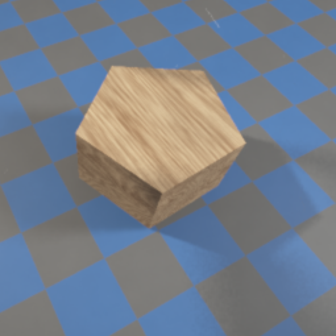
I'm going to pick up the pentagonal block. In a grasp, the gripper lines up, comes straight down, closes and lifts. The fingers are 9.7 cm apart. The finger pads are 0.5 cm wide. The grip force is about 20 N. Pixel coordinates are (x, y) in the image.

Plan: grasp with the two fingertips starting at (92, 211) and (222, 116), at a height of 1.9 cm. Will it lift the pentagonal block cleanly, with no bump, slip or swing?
Yes.
